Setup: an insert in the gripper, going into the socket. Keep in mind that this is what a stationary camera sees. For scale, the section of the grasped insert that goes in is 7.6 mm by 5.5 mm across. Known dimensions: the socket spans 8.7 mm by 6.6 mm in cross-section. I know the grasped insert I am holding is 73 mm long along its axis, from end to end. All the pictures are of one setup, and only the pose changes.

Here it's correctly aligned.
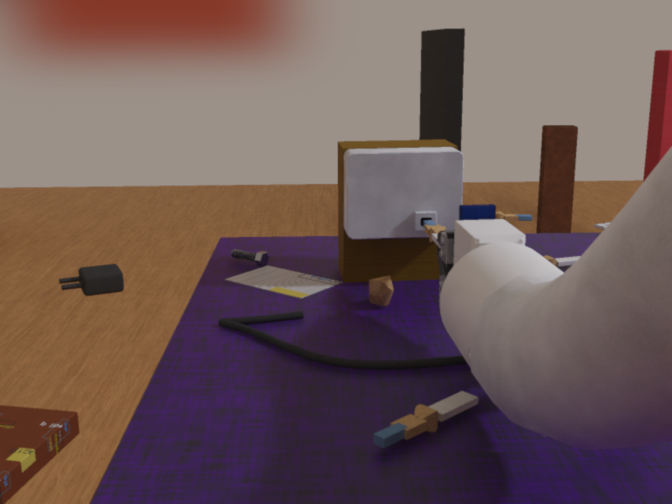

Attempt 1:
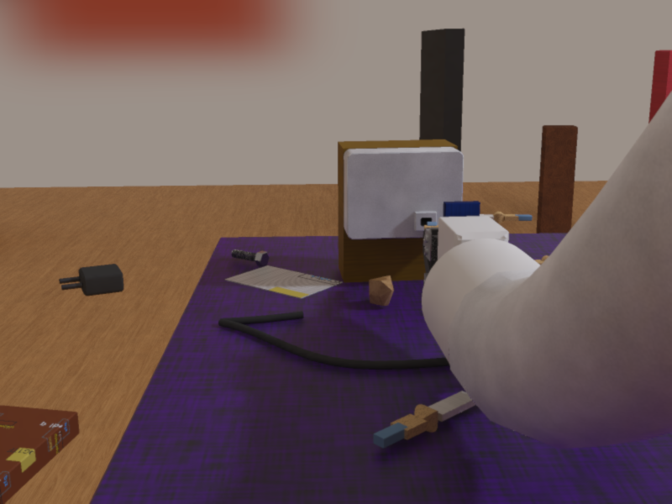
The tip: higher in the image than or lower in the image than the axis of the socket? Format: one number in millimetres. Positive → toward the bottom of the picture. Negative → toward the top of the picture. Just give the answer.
0.1

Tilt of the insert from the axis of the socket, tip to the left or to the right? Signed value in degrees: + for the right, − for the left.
12

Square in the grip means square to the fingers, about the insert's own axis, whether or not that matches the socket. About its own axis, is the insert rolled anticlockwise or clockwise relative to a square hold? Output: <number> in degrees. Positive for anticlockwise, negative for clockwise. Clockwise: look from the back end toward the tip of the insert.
0

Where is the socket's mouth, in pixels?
(426,221)

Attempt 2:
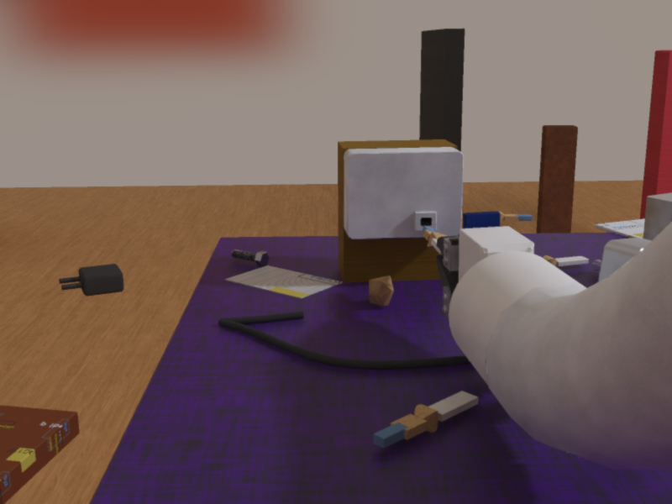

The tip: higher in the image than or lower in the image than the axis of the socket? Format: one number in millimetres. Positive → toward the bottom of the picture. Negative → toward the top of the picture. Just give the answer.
2.4

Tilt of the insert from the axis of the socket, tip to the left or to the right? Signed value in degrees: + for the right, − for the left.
0

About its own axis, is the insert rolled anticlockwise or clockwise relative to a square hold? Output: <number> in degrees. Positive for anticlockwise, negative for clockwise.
-18

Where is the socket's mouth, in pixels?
(426,221)

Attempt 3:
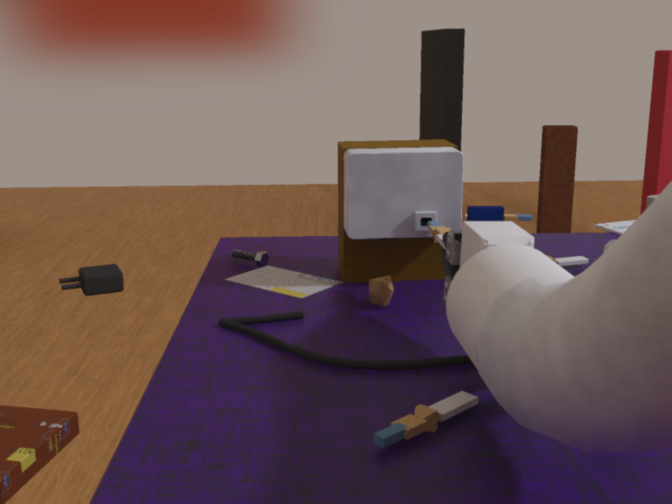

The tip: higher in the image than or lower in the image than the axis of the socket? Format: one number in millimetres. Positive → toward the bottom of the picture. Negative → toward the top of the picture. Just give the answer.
0.2

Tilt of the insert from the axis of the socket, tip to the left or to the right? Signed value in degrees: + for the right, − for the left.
0

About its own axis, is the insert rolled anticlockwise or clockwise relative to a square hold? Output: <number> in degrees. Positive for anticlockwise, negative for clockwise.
0

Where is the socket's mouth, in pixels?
(426,221)

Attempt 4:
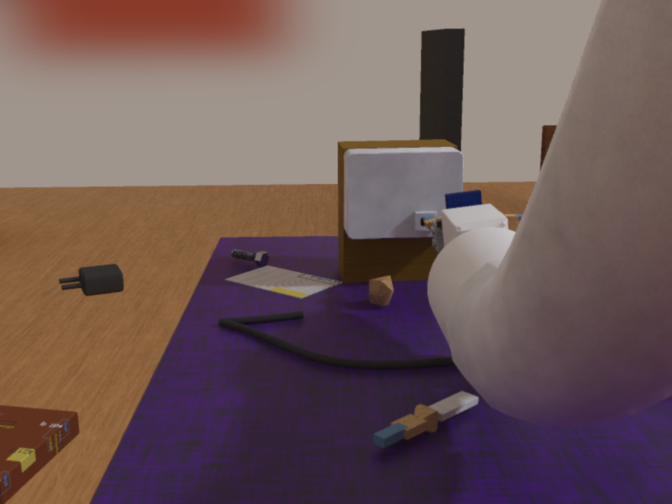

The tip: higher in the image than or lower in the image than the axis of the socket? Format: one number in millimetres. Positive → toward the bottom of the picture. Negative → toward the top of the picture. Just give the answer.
-3.6

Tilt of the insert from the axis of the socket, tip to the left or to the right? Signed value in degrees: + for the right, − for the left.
0

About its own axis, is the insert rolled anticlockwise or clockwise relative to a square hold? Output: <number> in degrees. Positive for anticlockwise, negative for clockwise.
11

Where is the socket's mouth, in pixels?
(426,221)

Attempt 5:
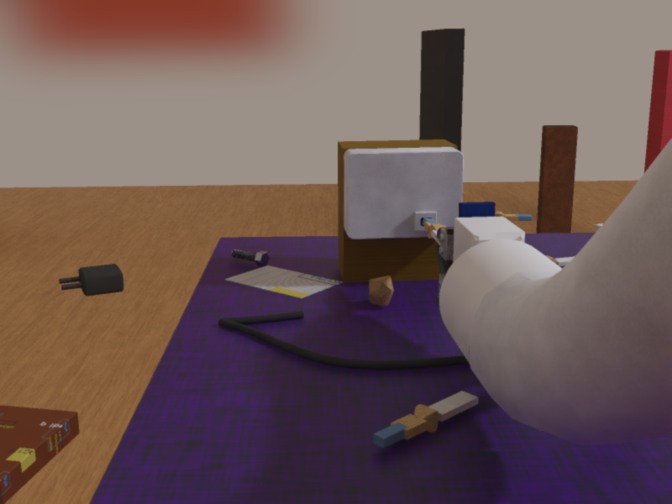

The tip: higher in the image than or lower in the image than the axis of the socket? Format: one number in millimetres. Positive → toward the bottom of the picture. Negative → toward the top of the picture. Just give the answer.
-1.5

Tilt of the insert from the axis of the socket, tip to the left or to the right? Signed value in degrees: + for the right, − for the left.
0

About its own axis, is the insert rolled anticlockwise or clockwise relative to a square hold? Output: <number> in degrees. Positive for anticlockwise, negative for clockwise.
-10

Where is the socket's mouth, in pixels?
(426,221)

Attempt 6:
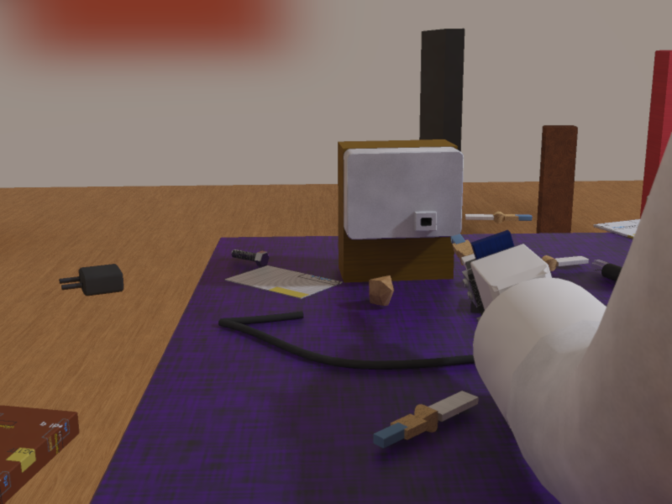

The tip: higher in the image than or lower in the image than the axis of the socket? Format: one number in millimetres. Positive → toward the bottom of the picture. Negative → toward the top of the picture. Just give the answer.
-1.7

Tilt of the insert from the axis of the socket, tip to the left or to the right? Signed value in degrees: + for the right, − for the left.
1

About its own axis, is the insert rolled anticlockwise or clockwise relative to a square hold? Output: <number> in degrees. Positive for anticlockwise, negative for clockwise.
-4

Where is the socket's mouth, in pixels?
(426,221)

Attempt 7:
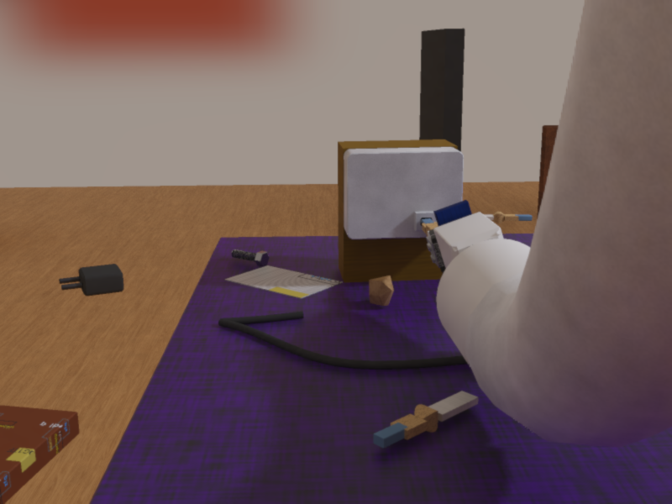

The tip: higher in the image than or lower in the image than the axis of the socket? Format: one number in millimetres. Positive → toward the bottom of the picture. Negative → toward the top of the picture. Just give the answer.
0.2

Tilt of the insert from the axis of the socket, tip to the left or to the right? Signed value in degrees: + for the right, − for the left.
2

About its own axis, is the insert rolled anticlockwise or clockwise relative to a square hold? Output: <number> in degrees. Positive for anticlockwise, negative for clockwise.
-13

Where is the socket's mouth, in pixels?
(426,221)
